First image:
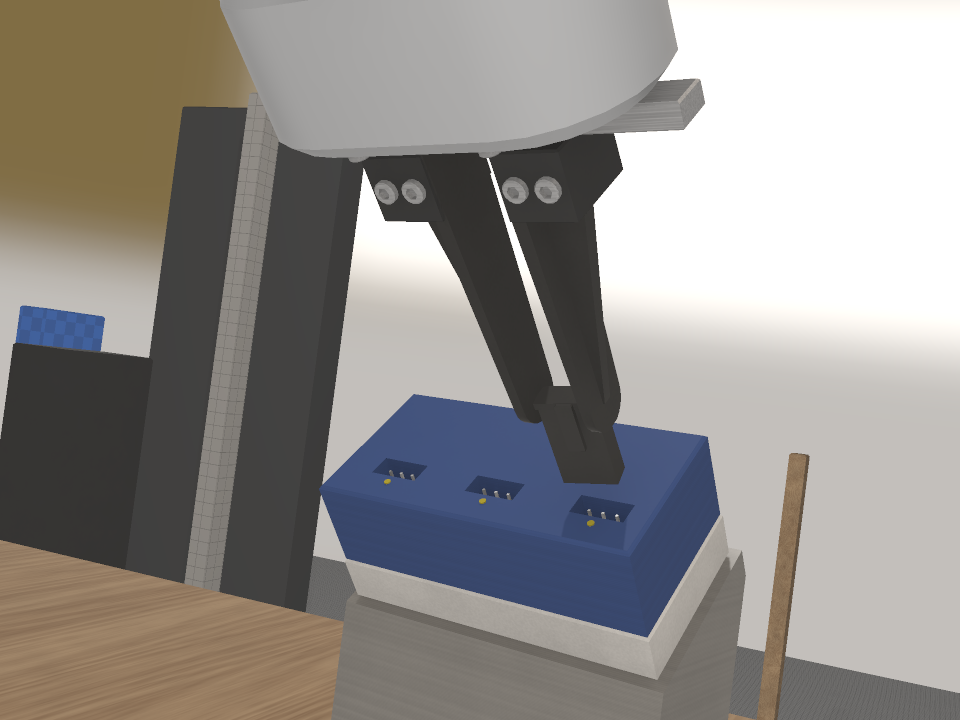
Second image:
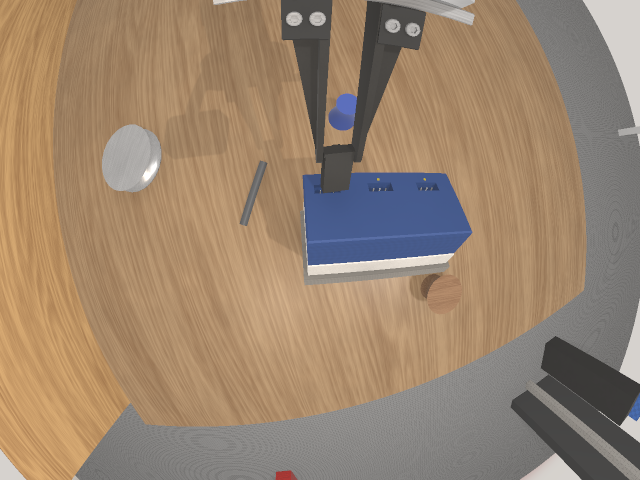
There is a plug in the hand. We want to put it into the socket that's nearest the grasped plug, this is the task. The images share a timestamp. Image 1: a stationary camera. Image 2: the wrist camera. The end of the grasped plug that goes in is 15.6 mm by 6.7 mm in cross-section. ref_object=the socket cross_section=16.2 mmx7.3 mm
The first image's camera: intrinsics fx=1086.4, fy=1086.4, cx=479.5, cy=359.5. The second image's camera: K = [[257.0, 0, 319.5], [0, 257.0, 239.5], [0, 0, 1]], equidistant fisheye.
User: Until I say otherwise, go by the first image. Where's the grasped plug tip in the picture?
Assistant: (594, 475)
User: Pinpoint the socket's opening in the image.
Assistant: (601, 508)
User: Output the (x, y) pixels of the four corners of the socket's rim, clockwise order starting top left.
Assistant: (581, 494), (635, 505), (623, 522), (568, 511)
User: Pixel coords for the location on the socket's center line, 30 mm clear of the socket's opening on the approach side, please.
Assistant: (580, 416)
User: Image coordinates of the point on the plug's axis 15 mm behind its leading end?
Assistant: (580, 433)
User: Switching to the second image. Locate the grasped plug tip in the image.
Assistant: (334, 188)
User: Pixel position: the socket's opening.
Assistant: (327, 188)
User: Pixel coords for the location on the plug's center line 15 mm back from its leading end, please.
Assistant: (336, 168)
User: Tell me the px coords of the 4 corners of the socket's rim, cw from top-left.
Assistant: (313, 185), (339, 183), (340, 192), (314, 193)
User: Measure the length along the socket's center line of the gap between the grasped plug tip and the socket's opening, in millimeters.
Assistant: 6.2 mm
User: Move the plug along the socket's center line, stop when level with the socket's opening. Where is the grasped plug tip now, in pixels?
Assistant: (333, 194)
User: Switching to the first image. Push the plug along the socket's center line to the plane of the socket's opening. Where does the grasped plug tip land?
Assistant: (598, 494)
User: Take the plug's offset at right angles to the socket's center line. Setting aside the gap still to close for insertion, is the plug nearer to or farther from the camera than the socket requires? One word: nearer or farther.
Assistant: farther
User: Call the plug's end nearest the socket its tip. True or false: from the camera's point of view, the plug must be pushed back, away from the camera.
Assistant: False
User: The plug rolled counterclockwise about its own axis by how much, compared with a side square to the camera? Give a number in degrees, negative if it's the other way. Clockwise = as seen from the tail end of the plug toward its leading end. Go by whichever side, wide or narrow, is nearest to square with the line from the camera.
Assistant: -29
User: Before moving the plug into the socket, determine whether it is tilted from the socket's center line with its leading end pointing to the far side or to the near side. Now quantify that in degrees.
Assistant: Far side, 3°
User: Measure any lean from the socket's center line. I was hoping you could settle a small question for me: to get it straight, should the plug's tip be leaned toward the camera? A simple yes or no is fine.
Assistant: Yes
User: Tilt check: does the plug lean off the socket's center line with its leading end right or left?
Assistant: Right
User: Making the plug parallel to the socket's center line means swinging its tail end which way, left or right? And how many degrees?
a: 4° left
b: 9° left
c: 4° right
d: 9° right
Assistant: c
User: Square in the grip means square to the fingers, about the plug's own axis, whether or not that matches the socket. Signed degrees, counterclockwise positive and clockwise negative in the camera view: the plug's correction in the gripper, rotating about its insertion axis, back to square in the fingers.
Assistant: -10°
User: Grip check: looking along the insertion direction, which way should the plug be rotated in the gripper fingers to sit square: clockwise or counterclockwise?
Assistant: Clockwise
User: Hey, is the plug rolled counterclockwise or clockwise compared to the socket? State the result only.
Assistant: Counterclockwise
